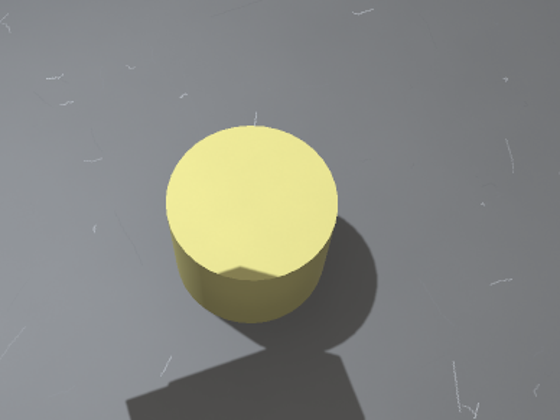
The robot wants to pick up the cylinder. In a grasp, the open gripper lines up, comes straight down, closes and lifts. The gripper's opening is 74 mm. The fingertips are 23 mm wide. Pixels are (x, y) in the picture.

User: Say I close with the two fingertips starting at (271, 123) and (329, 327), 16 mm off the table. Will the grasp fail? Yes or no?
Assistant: No
